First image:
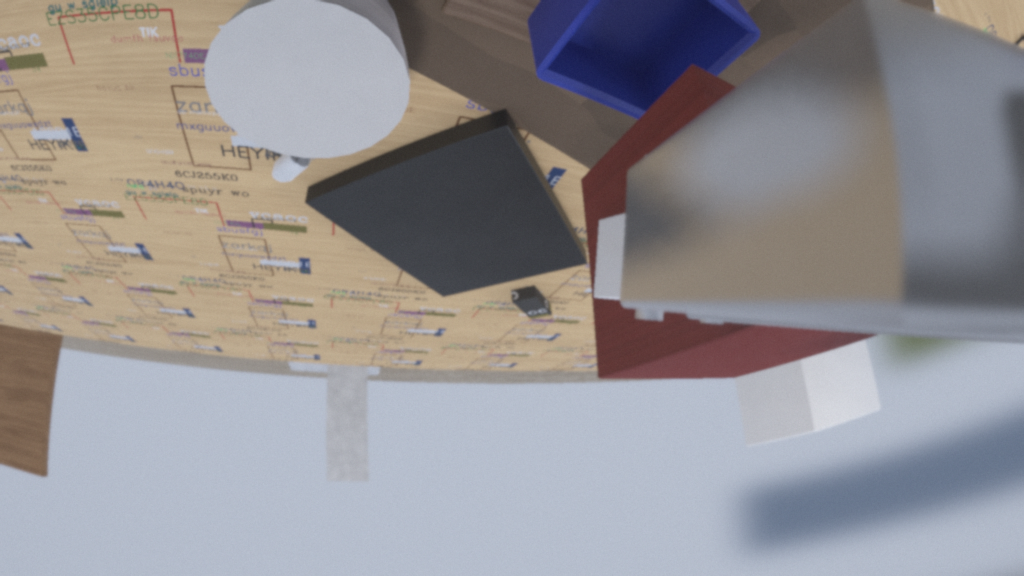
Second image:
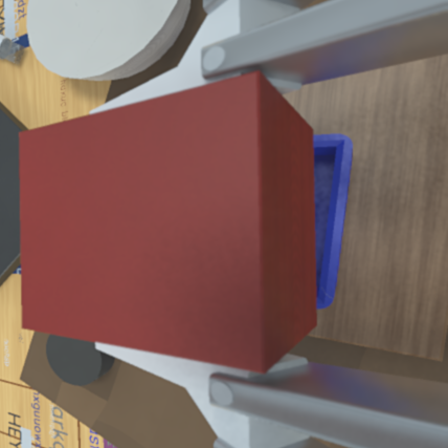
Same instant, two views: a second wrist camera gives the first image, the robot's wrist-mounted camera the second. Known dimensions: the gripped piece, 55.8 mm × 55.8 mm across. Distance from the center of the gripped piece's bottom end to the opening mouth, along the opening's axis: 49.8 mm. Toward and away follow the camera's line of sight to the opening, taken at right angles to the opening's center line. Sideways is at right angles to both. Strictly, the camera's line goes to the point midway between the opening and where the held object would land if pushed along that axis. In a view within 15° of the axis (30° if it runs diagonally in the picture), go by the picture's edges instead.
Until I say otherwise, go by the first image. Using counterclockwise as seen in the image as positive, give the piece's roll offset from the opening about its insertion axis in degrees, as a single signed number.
6

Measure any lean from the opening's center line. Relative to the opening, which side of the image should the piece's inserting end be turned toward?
Left

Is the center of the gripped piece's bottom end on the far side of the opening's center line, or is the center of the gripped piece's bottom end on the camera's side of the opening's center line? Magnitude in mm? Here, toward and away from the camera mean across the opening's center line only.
far side, 3.2 mm

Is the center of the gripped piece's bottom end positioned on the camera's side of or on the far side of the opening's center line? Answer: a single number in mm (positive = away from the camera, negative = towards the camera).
3.2

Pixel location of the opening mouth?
(652, 49)

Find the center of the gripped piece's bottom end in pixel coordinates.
(701, 154)

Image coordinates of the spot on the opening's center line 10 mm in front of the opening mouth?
(659, 66)

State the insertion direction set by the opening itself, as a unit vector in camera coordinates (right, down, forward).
[-0.08, -0.91, 0.40]

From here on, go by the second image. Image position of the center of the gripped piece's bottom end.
(204, 229)

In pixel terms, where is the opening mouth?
(235, 218)

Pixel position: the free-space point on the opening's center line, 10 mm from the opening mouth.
(230, 218)

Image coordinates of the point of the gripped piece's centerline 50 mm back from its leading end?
(139, 227)

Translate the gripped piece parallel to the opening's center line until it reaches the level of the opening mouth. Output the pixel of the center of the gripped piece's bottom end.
(234, 227)

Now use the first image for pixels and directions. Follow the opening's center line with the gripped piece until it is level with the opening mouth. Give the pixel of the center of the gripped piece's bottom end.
(659, 53)
